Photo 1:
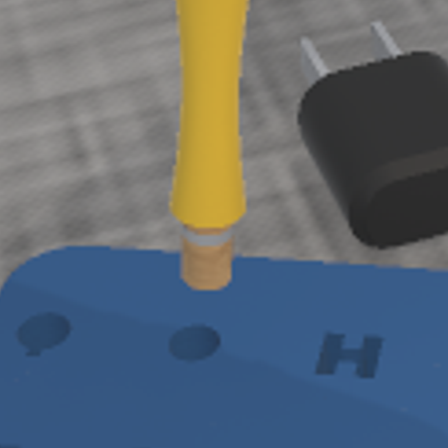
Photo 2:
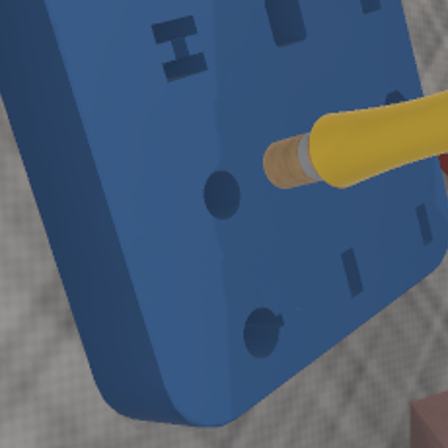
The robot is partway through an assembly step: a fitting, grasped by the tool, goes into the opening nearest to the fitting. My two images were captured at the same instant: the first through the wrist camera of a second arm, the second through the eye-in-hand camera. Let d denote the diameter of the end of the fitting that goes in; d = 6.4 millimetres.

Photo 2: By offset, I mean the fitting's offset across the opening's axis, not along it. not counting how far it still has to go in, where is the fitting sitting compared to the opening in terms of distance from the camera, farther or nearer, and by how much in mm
nearer, 0.7 mm
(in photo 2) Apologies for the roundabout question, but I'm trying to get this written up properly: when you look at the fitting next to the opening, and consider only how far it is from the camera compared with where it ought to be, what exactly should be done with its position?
Move it farther from the camera
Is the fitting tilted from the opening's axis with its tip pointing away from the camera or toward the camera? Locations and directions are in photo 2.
Away
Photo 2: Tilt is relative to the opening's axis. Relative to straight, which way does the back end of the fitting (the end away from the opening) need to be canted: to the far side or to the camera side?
Far side
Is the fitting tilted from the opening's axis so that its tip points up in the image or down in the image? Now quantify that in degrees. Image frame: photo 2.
6 degrees down
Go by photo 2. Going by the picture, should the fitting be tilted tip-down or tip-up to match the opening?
tip-up
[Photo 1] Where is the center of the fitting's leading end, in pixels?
(206, 276)
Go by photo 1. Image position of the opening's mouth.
(194, 343)
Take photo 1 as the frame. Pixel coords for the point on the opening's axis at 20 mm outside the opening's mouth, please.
(173, 226)
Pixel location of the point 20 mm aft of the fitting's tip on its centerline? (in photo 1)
(209, 143)
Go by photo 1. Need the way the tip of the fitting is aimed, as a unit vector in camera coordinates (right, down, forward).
[-0.07, 0.75, 0.65]
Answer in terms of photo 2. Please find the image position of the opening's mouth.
(222, 195)
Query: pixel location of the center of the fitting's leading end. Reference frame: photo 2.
(281, 165)
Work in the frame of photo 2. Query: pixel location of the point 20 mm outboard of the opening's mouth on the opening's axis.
(332, 185)
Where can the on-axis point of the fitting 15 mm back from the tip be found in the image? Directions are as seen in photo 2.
(360, 144)
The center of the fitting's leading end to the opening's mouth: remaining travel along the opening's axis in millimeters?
12.2 mm
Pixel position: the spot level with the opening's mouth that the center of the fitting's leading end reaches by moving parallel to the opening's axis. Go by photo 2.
(216, 172)
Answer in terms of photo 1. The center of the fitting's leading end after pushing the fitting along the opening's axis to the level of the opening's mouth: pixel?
(218, 345)
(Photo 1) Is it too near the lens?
Yes
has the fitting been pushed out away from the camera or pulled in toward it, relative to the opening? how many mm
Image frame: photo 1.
pulled in toward the camera, 1.3 mm
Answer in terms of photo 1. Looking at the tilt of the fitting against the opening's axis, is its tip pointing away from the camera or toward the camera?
Toward
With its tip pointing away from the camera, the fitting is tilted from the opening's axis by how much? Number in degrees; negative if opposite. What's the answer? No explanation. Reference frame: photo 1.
-2
